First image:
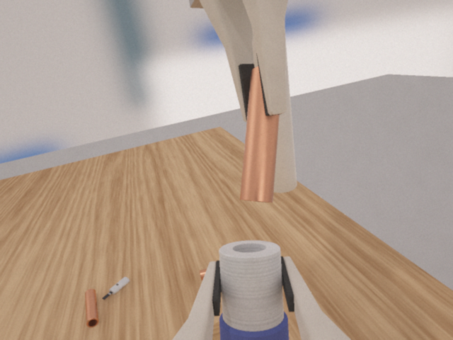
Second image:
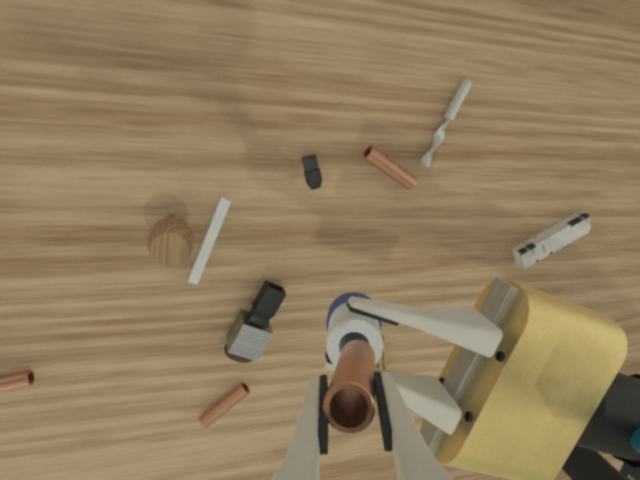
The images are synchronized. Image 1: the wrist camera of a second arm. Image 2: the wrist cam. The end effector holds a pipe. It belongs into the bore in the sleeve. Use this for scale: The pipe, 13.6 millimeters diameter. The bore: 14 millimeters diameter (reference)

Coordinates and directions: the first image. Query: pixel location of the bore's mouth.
(249, 247)
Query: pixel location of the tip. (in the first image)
(256, 201)
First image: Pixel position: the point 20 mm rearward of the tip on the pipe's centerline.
(260, 153)
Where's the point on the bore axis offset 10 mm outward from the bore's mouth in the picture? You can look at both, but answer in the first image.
(248, 223)
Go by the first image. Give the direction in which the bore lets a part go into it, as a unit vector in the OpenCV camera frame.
[0.06, 1.00, 0.00]
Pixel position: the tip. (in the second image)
(357, 357)
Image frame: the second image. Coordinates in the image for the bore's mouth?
(354, 347)
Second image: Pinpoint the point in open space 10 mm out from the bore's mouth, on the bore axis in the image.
(354, 356)
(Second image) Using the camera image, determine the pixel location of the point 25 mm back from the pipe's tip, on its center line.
(354, 374)
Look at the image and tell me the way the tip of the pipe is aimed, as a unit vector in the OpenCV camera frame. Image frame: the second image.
[0.13, 0.04, 0.99]
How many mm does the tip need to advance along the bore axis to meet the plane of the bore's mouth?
19 mm
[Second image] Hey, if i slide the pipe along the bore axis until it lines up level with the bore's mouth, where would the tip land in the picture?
(357, 339)
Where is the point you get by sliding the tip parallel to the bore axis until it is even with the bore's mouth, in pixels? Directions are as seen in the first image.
(258, 247)
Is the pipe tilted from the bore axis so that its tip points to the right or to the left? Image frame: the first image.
left
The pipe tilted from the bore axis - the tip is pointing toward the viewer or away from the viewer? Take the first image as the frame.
toward
